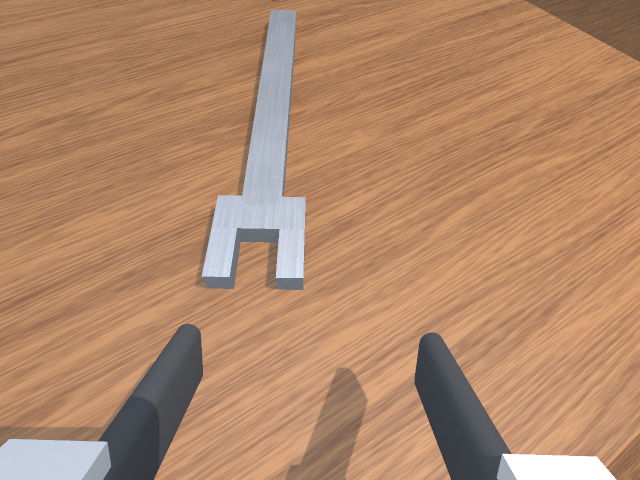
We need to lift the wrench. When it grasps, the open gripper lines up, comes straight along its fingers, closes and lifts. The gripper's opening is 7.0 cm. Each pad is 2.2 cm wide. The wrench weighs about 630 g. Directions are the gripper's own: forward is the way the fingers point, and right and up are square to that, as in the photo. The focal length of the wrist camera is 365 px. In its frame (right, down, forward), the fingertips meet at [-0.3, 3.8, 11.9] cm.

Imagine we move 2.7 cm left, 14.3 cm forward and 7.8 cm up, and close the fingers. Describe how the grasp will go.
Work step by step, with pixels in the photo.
Open fingertips: [222, 115] and [332, 120]
Their height above the table: 1.4 cm
Way in: clear.
The fingers overlap it by 1.1 cm from their tips.
Width at the pads: 2.1 cm
Once gripped, the pads press on it head-on.
Weight: about 630 g
Center of mass: [272, 123]
The pads can hold that.
Answer: It's held firmly, and lifts cleanly.
